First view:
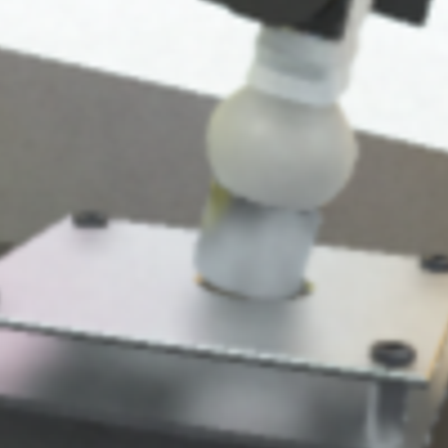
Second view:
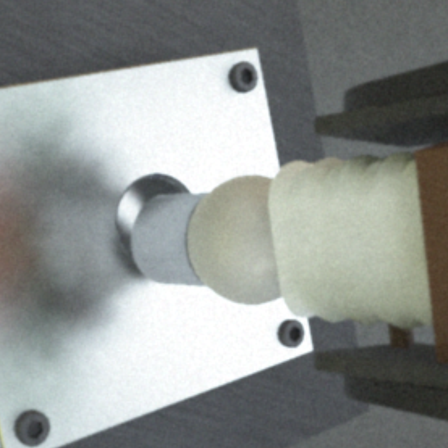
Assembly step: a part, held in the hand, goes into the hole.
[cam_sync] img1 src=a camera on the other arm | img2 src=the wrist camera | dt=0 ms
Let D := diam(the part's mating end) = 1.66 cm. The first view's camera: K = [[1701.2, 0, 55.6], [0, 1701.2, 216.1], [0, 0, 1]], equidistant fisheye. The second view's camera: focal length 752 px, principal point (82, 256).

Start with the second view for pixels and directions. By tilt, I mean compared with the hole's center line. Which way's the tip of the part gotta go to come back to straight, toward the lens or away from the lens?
Away
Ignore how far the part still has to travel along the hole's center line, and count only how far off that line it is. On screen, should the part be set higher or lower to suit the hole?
higher
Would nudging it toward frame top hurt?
No
